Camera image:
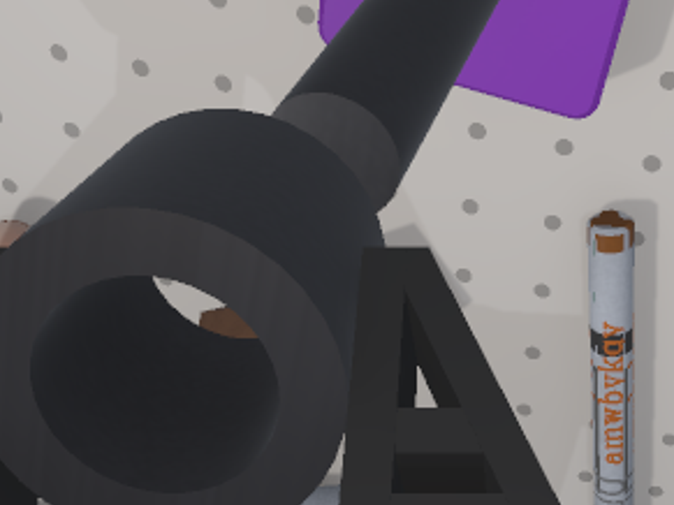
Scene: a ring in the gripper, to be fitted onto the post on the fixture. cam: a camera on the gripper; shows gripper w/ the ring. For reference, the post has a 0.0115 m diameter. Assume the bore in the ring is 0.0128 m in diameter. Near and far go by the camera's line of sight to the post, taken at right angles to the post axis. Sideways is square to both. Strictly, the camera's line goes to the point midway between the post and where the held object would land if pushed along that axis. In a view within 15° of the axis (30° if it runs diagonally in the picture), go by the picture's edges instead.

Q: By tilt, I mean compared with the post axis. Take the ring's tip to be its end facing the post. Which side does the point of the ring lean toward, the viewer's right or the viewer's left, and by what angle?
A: The viewer's left, 2°
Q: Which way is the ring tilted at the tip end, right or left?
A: Left
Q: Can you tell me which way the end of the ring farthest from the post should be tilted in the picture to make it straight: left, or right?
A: Left
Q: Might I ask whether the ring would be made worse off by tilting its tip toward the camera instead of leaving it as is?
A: No
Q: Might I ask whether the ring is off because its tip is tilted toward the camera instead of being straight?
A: No
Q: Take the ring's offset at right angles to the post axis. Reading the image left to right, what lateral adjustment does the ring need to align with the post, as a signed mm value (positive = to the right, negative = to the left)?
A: +2 mm
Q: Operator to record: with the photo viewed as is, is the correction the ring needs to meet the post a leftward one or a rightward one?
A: Rightward
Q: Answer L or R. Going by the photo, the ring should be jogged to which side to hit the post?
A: R
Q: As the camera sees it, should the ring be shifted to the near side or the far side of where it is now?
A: the far side
